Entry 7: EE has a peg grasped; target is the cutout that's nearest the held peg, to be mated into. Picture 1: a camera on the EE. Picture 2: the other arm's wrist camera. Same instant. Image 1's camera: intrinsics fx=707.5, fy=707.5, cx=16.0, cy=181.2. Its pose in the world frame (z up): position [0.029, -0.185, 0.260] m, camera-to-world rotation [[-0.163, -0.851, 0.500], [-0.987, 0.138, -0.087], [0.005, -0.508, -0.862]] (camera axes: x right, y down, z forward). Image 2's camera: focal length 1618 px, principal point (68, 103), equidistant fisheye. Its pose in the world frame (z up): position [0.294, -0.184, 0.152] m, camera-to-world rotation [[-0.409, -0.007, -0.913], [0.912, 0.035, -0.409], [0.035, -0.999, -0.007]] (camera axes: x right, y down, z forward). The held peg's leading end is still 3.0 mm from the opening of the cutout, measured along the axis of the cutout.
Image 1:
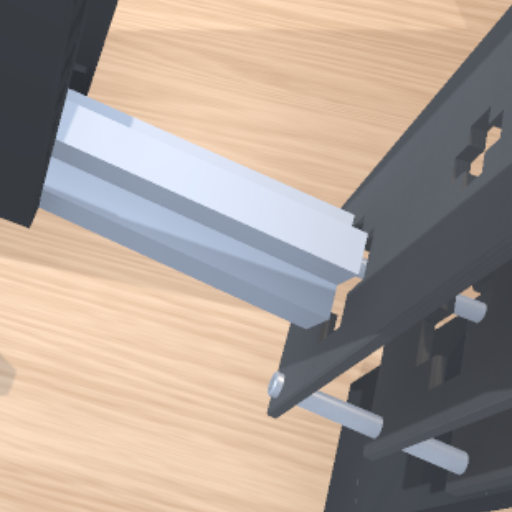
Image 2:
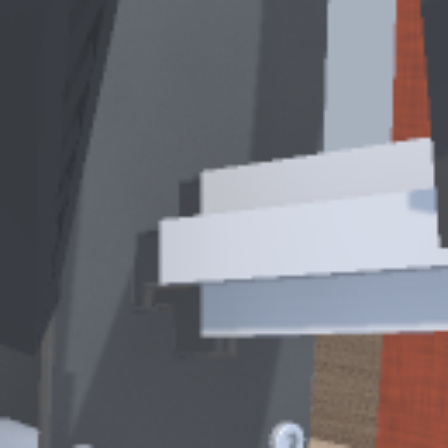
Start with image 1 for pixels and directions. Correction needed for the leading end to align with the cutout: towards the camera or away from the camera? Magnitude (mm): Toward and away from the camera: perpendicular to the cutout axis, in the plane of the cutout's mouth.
2.6 mm away
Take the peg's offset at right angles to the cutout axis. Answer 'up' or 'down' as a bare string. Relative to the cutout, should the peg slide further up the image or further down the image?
down
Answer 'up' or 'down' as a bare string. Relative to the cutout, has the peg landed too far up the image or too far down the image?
up
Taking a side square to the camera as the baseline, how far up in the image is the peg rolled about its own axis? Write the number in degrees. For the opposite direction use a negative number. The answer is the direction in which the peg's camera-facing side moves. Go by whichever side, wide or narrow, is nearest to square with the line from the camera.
+28
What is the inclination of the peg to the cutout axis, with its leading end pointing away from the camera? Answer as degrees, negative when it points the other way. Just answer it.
+8
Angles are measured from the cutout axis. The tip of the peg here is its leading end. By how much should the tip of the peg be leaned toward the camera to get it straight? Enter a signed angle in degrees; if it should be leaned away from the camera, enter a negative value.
8°
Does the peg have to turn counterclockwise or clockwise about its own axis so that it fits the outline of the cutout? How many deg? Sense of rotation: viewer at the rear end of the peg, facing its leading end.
4 degrees counterclockwise
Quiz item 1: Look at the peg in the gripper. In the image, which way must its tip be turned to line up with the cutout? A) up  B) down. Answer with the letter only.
A
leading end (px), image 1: (330, 271)
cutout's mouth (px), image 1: (341, 279)
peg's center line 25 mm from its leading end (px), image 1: (214, 219)
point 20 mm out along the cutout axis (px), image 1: (244, 242)
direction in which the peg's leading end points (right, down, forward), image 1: [0.91, 0.41, -0.06]
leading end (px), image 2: (225, 254)
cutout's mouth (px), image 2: (207, 270)
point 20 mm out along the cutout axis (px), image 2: (296, 286)
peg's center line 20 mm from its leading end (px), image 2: (319, 246)
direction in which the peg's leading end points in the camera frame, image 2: [-0.55, 0.13, 0.83]
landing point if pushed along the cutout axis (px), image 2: (212, 252)
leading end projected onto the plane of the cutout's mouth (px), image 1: (345, 277)
